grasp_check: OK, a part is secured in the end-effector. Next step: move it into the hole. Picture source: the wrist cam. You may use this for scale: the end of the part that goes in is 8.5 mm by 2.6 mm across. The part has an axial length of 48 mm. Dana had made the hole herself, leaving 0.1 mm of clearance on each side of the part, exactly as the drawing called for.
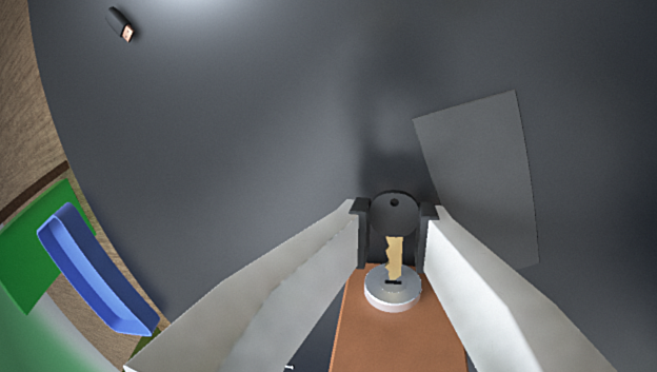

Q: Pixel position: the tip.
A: (392, 278)
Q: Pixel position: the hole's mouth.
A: (393, 282)
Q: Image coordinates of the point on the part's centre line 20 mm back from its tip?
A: (393, 245)
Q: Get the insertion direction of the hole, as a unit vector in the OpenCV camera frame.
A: [-0.08, 0.87, 0.48]
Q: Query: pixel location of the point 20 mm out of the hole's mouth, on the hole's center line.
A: (395, 254)
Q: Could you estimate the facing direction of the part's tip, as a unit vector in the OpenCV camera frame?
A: [-0.04, 0.93, 0.35]
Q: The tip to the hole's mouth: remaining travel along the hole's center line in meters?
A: 0.0034 m
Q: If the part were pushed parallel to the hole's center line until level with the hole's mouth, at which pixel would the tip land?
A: (392, 282)
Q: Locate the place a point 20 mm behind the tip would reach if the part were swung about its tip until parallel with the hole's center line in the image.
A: (394, 249)
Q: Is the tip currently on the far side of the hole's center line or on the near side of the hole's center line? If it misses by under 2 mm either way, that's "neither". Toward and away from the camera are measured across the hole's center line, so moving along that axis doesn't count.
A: neither
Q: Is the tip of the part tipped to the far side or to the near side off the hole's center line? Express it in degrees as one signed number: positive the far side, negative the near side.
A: -8
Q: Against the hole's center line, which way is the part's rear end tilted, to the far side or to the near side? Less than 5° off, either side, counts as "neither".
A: far side
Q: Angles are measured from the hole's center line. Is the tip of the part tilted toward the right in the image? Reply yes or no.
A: yes
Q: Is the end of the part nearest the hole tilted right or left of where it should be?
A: right
